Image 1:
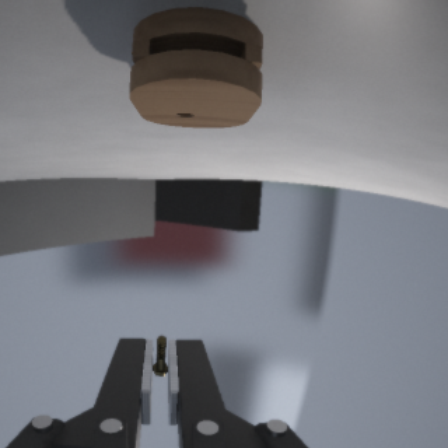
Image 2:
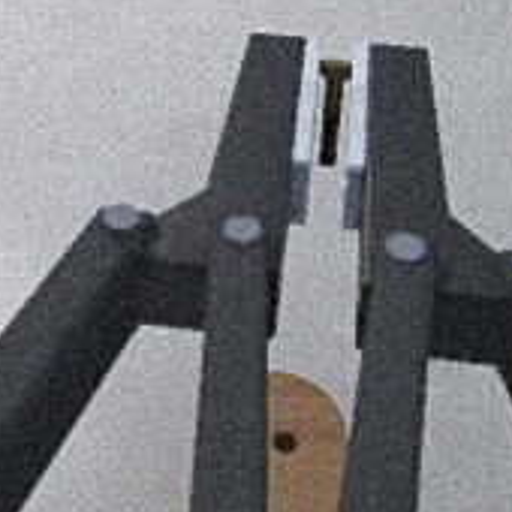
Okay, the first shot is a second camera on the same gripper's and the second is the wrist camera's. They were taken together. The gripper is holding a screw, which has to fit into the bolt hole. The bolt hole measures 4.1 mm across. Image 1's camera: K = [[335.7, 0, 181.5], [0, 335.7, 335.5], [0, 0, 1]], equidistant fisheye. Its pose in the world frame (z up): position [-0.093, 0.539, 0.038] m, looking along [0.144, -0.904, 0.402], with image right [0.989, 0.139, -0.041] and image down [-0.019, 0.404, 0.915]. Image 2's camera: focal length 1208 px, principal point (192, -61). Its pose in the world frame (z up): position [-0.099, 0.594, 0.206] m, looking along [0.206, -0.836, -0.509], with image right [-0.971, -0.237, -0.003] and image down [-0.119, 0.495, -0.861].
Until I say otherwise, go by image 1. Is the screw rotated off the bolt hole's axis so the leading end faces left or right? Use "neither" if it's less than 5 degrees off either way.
neither
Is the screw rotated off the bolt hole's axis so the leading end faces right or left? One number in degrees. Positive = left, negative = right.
-2
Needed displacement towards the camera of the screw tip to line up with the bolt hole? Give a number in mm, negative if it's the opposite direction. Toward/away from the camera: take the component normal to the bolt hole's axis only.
3
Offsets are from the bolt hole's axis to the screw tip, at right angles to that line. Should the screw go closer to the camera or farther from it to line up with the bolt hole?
Closer
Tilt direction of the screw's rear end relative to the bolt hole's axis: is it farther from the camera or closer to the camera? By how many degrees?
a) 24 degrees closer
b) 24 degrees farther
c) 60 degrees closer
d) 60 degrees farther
b
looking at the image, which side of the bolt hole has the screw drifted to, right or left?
left
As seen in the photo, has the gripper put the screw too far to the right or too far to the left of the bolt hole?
It has put it too far to the left.
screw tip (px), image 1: (161, 338)
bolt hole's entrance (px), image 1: (184, 115)
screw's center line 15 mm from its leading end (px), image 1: (160, 368)
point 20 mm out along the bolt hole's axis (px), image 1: (181, 190)
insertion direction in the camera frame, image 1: [0.04, -0.91, -0.40]
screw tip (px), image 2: (327, 164)
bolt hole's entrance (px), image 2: (285, 442)
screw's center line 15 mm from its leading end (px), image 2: (335, 70)
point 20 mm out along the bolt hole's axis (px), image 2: (289, 367)
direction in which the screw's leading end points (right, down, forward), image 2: [-0.08, 0.99, 0.12]
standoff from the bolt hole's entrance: 63 mm
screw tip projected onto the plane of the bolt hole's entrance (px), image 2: (308, 428)
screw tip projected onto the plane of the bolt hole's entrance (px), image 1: (168, 117)
